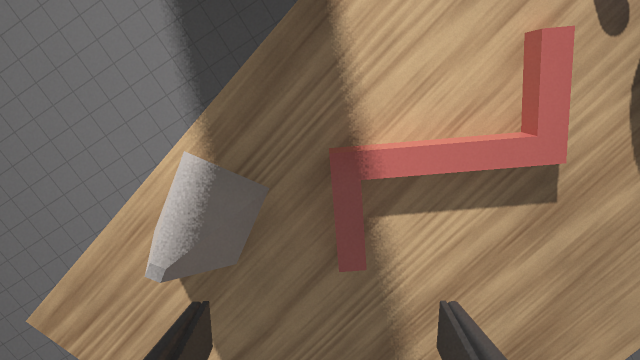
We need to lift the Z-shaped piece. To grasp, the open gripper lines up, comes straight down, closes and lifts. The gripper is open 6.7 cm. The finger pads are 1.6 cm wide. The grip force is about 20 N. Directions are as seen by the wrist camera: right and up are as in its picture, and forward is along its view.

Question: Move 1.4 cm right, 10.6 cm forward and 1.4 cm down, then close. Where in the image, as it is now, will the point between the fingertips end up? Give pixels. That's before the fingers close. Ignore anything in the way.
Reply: (347, 279)

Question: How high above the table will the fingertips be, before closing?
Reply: 2.2 cm

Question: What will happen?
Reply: The fingers miss it, and close on air.

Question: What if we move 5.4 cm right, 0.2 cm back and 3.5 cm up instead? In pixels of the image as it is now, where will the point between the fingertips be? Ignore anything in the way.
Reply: (509, 205)

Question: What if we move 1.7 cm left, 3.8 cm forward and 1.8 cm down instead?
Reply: (280, 335)

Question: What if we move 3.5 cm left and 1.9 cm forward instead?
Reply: (222, 304)

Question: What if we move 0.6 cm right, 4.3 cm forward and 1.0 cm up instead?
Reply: (337, 259)

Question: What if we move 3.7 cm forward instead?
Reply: (323, 288)
